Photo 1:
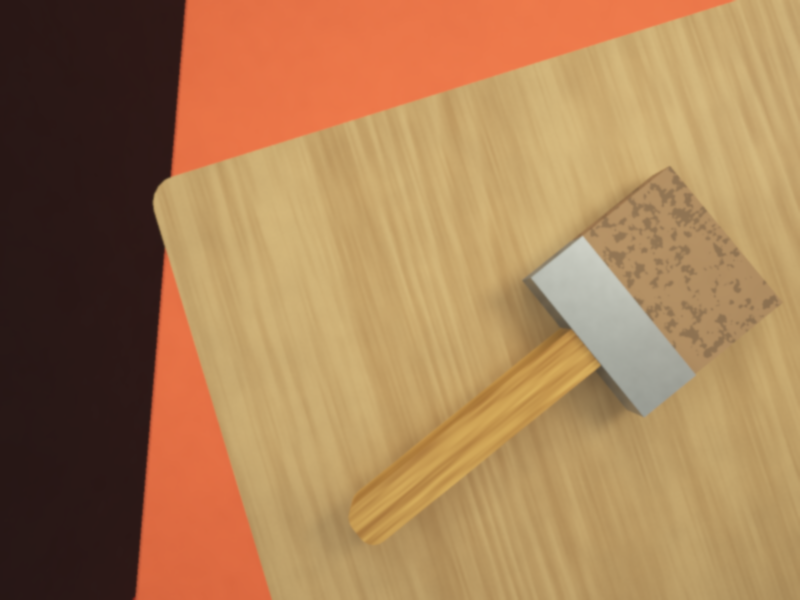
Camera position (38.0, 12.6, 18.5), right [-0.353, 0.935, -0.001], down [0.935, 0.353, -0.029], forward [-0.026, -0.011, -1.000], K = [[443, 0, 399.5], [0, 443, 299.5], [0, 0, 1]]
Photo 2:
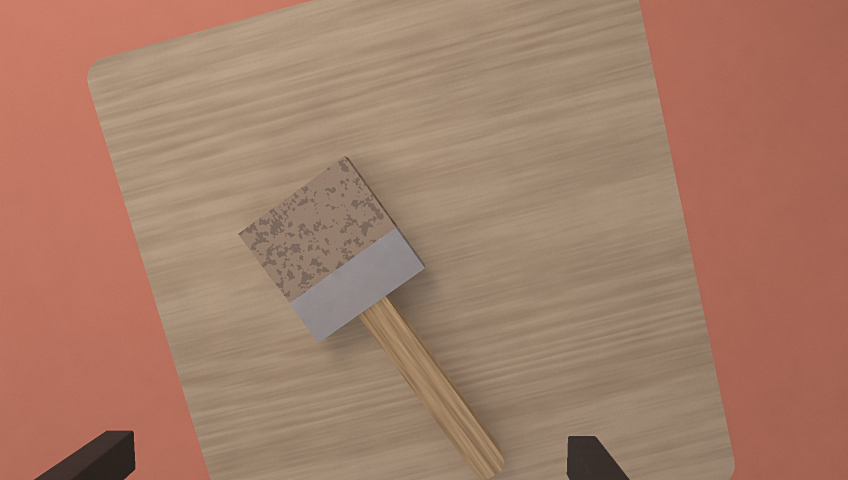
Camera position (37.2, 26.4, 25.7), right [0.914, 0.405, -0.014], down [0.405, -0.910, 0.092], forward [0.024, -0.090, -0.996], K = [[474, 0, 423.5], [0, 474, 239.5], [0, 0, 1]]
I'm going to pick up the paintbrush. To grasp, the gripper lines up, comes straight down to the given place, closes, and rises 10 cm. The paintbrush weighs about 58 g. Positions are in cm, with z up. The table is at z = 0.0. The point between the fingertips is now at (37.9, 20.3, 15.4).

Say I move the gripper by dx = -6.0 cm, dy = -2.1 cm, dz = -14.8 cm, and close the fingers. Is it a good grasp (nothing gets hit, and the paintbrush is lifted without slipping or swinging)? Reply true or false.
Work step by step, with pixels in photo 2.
Open fingertips: (187, 294) and (370, 295)
Their height above the table: 0.6 cm
Way in: a finger hits the paintbrush at (369, 289).
Answer: false

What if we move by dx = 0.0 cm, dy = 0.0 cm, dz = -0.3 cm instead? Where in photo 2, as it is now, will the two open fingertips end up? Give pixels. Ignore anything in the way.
(142, 444) and (563, 449)

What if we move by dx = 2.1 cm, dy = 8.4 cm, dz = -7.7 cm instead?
(390, 170) and (655, 171)

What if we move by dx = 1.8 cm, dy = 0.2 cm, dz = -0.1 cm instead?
(208, 473) and (638, 478)

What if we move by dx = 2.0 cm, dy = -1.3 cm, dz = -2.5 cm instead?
(237, 470) and (585, 475)

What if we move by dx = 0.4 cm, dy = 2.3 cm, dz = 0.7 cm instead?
(172, 379) and (643, 384)
